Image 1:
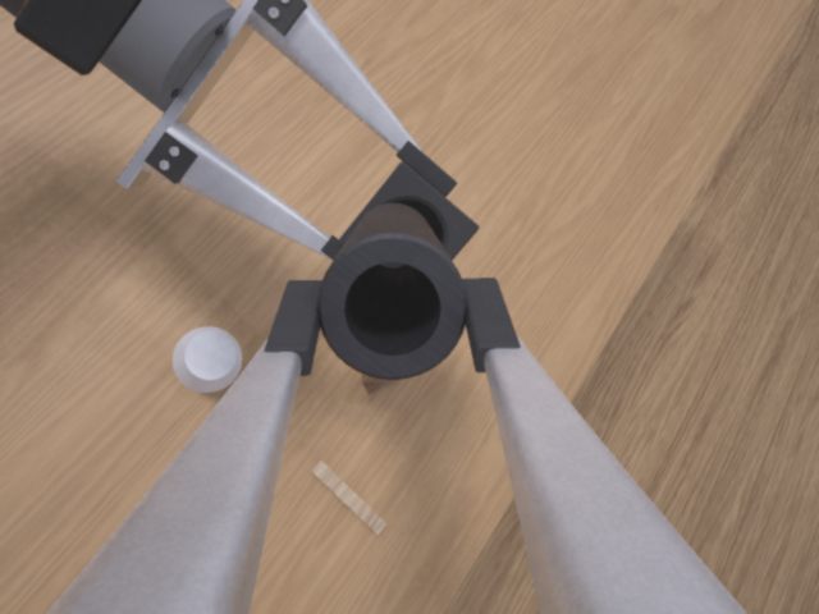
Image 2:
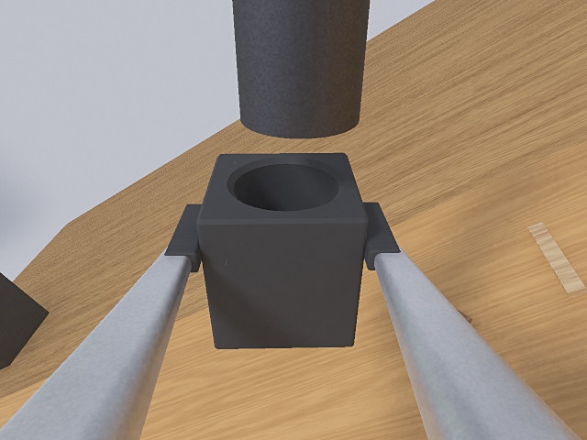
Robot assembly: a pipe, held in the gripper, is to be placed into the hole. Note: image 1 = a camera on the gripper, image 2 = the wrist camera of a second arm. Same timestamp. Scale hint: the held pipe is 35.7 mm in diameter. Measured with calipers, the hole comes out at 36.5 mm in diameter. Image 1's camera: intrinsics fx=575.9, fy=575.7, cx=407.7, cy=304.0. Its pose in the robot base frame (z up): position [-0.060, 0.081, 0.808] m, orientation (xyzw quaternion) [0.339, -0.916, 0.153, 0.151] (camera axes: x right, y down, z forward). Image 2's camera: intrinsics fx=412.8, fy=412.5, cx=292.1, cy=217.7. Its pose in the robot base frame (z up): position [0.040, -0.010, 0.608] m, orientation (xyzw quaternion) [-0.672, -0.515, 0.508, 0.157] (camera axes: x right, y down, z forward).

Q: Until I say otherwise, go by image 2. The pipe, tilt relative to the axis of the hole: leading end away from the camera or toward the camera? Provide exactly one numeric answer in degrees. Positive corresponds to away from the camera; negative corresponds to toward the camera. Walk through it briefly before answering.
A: If it were straight, the pipe would be seen about 72° from end-on
It's seen about 72° from end-on
Its back end leans 72 - 72 = 0°
Answer: 0
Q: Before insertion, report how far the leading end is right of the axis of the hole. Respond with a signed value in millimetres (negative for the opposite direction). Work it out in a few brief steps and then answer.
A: Leading end at (299, 117), hole at (286, 180)
Gap along the axis ≈ 24.2 mm
Pushed straight in, it lands at (299, 188)
Its miss has a component of 12.9 px right
Scale that way ≈ 2.96 px/mm
Offset = 12.9 / 2.96 = 4.4 mm
Answer: 4.4
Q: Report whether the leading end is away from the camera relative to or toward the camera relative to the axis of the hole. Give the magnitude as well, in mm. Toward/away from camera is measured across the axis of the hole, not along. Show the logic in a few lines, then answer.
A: Leading end at (299, 117), hole at (286, 180)
Gap along the axis ≈ 24.2 mm
Pushed straight in, it lands at (299, 188)
Its miss has a component of 7.4 px toward the camera
Scale that way ≈ 1.37 px/mm
Offset = 7.4 / 1.37 = 5.4 mm
Answer: 5.4 mm toward
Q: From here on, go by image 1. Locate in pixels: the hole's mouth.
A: (407, 237)
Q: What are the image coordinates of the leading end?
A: (393, 243)
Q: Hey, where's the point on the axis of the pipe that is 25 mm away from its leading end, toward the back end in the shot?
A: (393, 250)
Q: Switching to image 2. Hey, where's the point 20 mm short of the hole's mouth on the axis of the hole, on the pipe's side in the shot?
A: (285, 124)
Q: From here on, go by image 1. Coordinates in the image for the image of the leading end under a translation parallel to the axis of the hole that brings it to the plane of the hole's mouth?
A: (393, 237)
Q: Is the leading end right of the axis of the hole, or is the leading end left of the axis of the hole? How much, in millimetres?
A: 7.0 mm left
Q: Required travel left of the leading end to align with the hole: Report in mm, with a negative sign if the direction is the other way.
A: -7.0
